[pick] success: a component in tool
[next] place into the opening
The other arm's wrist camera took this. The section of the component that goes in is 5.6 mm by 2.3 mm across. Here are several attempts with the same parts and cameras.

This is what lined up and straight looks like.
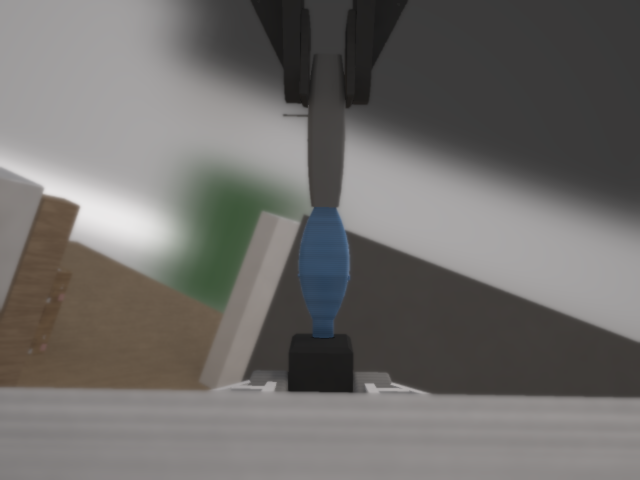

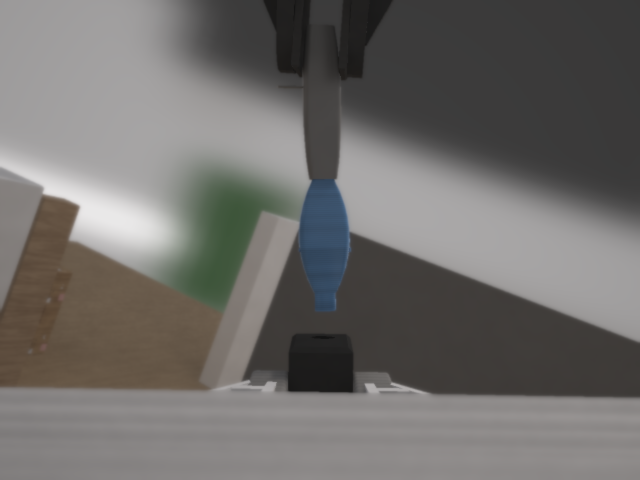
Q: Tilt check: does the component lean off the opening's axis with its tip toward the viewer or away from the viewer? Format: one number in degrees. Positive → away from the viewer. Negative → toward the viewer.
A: -1
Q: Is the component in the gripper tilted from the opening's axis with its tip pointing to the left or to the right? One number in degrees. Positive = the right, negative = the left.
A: 2
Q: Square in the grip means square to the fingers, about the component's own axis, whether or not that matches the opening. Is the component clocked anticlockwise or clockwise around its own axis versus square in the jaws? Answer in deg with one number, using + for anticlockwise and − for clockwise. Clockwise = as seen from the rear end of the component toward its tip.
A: 14
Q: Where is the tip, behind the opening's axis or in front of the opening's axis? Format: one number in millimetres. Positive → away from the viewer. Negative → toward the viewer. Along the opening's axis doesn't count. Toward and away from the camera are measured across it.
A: -1.1
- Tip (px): (325, 310)
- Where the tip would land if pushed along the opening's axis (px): (325, 338)
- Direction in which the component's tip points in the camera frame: [0.02, 1.00, 0.05]

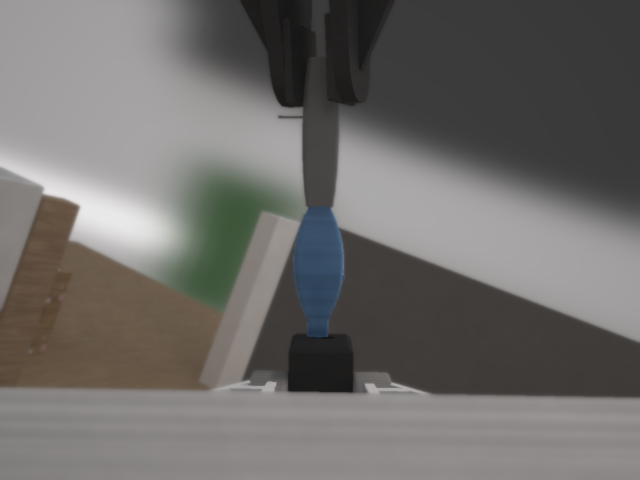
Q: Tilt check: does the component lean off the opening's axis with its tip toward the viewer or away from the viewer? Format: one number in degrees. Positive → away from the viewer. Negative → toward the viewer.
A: -3
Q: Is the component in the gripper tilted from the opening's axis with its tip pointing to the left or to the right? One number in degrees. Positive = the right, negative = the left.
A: 0
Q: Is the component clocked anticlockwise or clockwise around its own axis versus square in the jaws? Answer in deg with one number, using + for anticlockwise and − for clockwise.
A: 21
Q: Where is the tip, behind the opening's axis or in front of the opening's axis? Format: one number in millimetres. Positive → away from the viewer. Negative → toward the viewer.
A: 0.0
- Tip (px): (317, 336)
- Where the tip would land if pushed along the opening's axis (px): (317, 337)
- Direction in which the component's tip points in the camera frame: [-0.02, 1.00, 0.01]

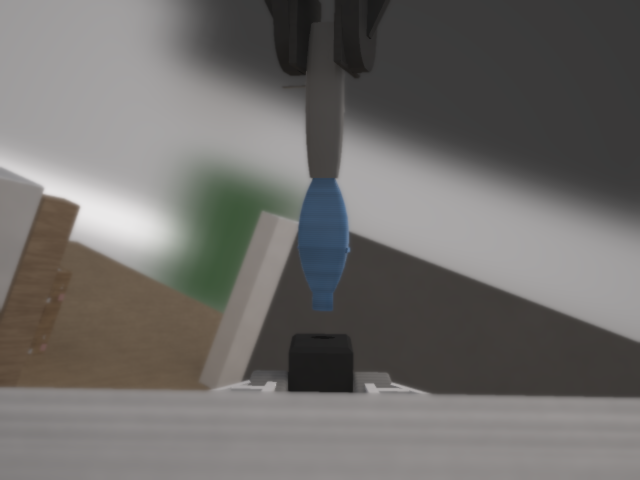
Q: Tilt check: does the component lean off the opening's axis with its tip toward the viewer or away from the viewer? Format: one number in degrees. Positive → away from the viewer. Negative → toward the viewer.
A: 0
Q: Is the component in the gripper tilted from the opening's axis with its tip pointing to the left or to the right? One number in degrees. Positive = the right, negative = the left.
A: 0
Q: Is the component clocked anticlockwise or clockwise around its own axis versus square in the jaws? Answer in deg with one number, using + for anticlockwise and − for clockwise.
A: 3
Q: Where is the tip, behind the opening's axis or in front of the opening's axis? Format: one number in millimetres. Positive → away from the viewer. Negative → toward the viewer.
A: -1.6
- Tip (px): (322, 310)
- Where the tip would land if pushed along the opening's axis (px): (321, 338)
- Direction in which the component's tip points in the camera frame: [-0.01, 1.00, 0.06]

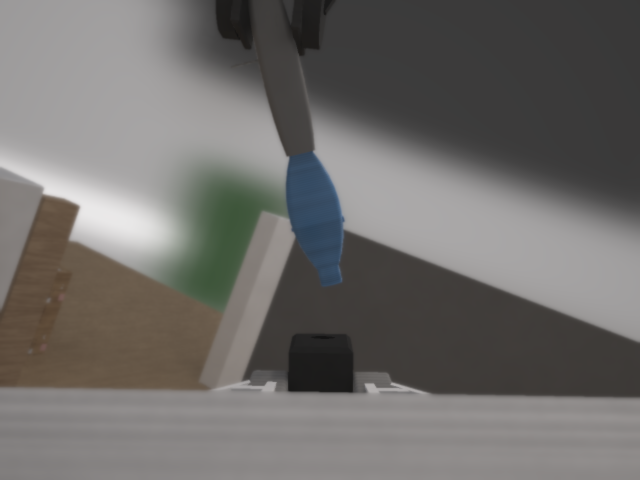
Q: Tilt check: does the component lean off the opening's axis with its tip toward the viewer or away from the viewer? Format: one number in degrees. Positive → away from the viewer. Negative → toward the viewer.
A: 9
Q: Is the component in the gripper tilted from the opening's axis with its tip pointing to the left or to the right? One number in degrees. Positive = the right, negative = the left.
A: 14
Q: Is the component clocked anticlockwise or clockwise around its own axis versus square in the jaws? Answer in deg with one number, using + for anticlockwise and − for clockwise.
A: 7
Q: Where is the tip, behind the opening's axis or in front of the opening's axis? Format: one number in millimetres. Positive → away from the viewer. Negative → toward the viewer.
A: -3.3
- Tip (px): (331, 283)
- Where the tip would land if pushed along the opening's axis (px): (330, 340)
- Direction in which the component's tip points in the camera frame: [0.22, 0.95, 0.21]

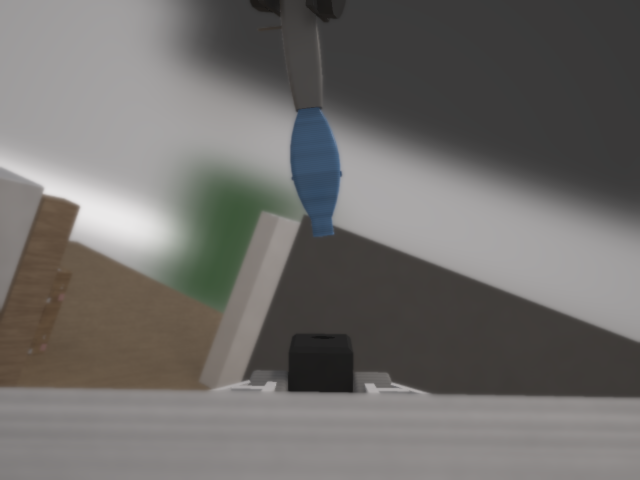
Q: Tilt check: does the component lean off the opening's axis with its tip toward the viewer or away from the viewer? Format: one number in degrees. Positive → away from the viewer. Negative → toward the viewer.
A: -7
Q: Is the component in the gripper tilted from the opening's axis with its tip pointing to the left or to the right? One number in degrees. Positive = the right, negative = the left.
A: 8
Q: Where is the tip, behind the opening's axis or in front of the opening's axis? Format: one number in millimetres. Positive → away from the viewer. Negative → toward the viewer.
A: 2.2
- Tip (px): (323, 235)
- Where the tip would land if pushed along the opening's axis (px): (321, 335)
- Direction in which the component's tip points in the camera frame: [0.11, 0.99, -0.06]

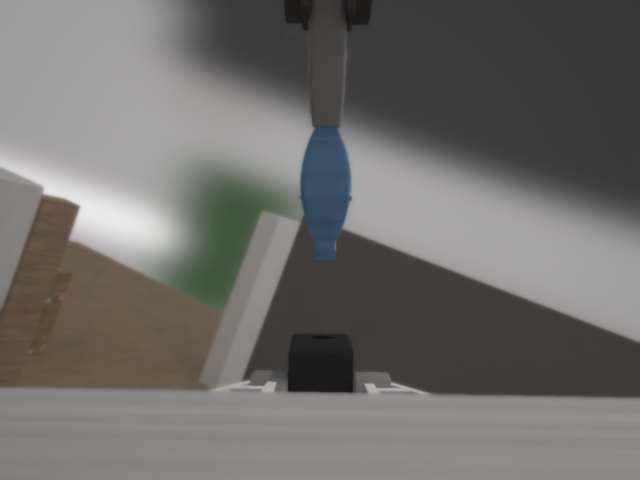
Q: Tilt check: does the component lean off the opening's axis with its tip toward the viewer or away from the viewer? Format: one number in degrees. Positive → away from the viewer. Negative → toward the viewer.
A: 0
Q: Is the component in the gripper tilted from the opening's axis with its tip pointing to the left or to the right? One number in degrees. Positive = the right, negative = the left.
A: 0
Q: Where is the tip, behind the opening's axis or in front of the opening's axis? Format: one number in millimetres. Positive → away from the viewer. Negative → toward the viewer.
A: -0.3
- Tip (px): (324, 259)
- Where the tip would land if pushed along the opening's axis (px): (323, 337)
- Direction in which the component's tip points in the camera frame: [-0.01, 1.00, 0.06]

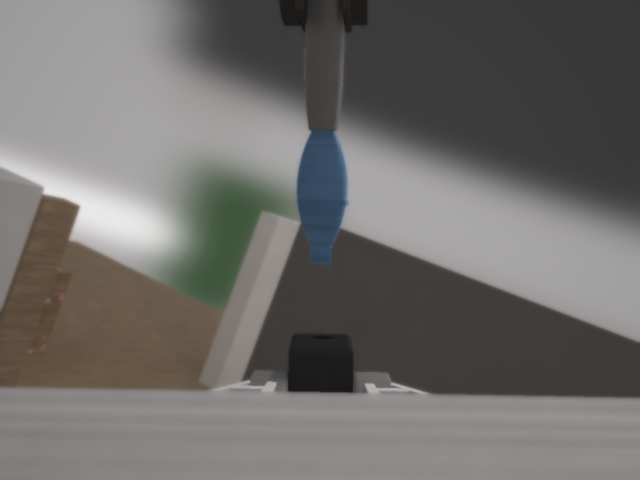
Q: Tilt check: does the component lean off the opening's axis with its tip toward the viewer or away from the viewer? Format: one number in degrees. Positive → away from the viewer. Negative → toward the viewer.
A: 1
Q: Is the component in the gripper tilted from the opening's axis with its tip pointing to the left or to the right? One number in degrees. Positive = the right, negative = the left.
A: 0
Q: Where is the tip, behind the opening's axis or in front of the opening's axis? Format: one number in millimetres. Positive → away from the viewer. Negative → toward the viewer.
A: -1.8
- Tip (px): (320, 263)
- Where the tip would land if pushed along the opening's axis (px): (319, 339)
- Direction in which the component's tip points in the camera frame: [-0.02, 1.00, 0.07]
